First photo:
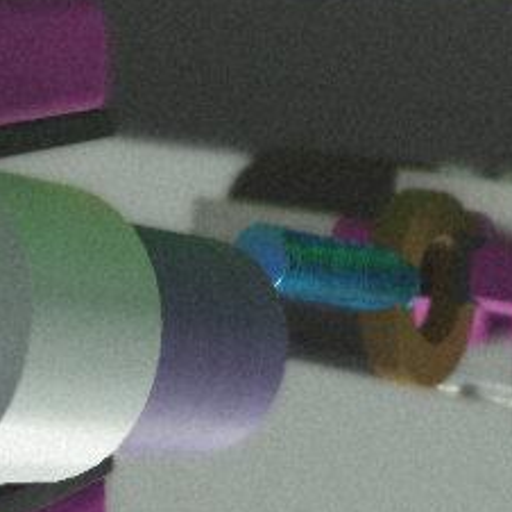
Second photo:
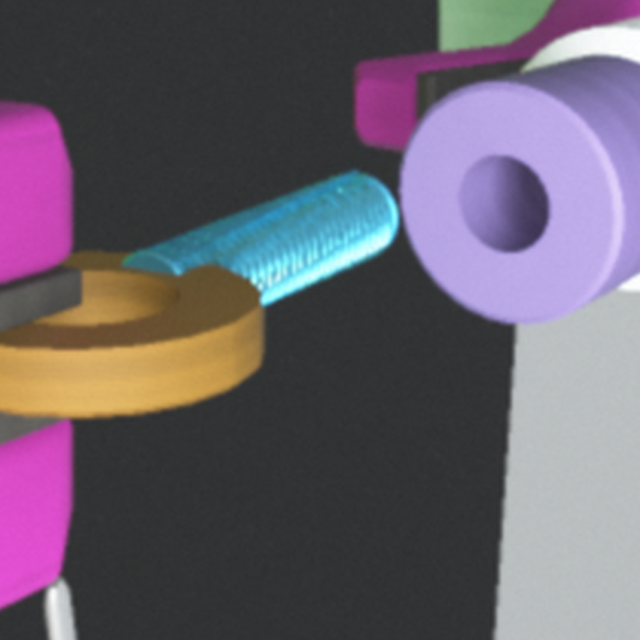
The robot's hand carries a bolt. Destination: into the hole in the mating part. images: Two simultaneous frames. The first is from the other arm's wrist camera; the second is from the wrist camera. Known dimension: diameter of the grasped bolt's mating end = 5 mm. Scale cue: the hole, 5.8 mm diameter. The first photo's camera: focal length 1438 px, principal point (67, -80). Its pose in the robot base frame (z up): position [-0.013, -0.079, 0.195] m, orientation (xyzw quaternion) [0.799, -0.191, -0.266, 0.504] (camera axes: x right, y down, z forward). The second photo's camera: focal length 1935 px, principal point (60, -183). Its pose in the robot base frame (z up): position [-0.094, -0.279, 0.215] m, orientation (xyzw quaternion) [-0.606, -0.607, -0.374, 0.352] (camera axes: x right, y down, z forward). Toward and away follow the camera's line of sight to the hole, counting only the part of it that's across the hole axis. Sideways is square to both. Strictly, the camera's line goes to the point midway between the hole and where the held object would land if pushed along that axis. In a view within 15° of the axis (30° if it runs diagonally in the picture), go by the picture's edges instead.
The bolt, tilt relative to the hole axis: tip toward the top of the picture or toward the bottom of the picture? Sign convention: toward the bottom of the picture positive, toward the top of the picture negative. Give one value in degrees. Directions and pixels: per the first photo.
0
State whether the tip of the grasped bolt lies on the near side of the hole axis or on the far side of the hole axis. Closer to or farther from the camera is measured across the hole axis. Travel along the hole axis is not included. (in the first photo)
Near side
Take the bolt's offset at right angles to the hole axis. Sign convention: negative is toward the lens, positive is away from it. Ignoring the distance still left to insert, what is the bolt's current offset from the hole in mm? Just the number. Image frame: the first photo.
-0.6
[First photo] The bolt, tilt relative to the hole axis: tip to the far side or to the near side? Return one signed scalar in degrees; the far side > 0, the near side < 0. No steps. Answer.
+1
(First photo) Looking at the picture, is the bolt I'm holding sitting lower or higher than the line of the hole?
higher
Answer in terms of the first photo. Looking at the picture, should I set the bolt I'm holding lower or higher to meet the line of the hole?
lower
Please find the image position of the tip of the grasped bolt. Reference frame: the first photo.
(258, 256)
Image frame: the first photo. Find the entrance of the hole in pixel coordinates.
(200, 342)
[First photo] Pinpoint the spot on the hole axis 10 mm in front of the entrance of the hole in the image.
(272, 348)
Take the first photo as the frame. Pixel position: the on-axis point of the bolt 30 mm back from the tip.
(437, 290)
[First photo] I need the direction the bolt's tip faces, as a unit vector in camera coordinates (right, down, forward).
[-0.62, -0.27, -0.73]
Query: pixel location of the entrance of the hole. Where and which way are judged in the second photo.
(503, 203)
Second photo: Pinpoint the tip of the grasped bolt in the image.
(361, 213)
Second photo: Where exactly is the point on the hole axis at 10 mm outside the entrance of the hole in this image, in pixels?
(425, 234)
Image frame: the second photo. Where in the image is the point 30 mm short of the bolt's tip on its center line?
(46, 343)
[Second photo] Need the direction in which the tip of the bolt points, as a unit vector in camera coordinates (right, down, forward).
[0.61, -0.04, 0.79]
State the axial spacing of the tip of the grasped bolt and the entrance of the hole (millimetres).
5.5 mm
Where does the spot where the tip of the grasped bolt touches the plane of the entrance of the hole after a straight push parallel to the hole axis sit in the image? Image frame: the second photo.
(405, 197)
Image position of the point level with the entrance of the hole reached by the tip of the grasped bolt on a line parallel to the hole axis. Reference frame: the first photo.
(218, 249)
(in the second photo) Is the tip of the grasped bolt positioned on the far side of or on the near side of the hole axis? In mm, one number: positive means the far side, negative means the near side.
+6.0
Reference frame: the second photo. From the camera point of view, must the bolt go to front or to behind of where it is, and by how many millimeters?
To front, 6.0 mm
